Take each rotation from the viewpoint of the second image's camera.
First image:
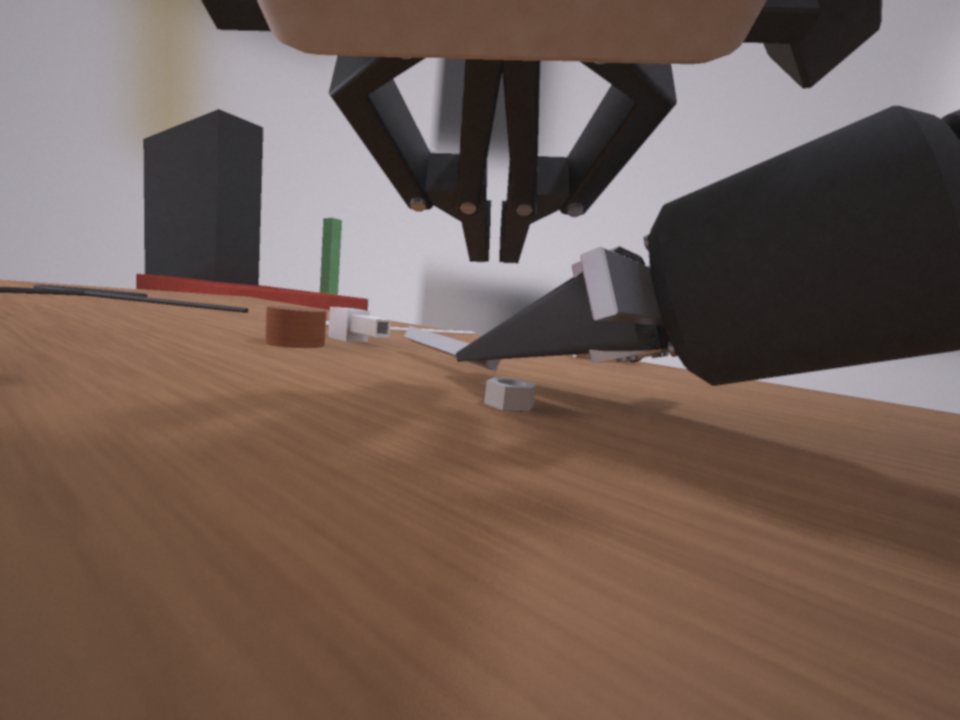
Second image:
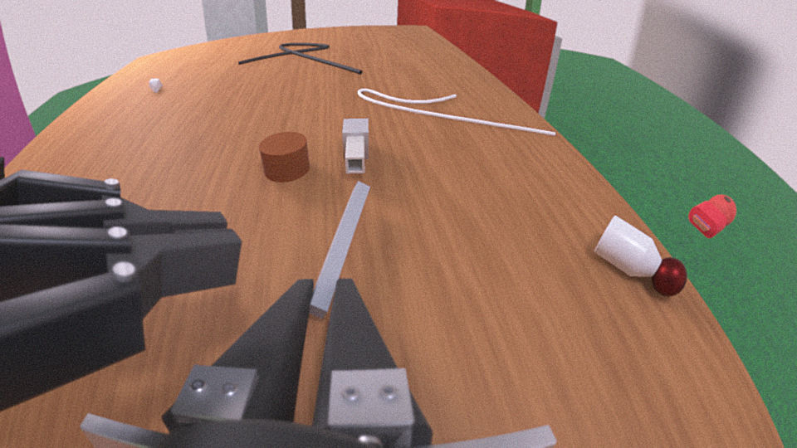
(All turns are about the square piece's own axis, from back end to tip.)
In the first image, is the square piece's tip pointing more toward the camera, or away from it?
away
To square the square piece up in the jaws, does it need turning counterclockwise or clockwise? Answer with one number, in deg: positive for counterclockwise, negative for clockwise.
+25
